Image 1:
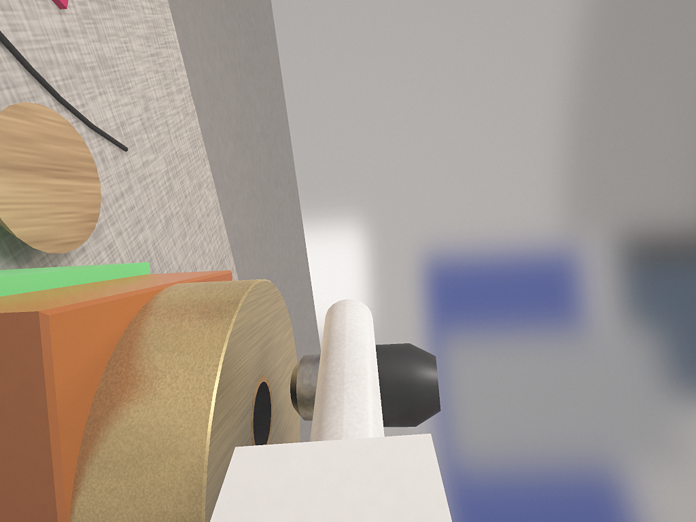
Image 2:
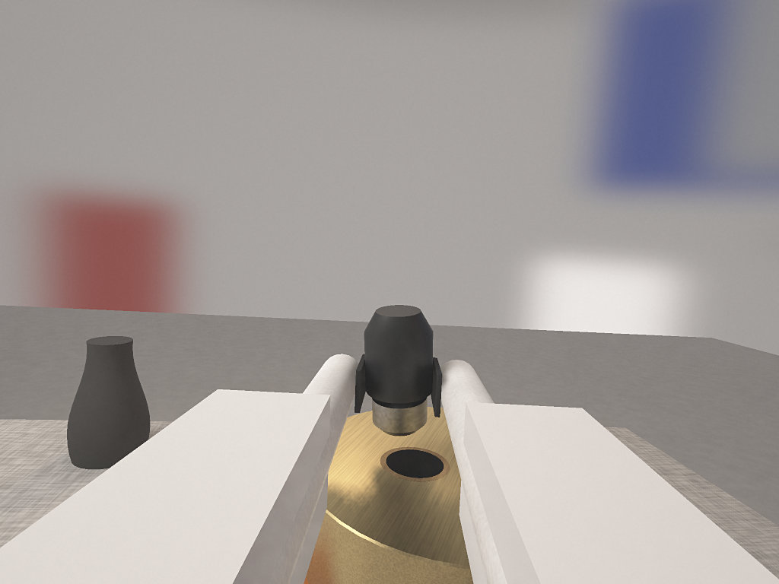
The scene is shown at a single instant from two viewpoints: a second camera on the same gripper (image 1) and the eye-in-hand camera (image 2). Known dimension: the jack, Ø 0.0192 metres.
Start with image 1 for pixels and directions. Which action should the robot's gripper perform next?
Tilt the held round plug's back end 8° to the far side, pivoting on its tip. Shift the held round plug 8 mm toward the bottom of the picture. Then guide it straight in.
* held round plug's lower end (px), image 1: (297, 387)
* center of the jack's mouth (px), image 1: (262, 416)
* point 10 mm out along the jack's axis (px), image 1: (296, 415)
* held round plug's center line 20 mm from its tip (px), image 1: (364, 385)
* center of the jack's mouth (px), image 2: (414, 463)
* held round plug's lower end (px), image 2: (399, 426)
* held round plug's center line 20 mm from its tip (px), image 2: (399, 371)
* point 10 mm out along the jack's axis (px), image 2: (417, 434)
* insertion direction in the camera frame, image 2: [-0.07, 0.99, 0.11]
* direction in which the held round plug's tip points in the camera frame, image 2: [0.02, 0.98, 0.22]
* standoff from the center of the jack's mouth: 10 mm
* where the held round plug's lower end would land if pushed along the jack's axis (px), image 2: (397, 454)
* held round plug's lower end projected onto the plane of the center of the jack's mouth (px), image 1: (263, 388)
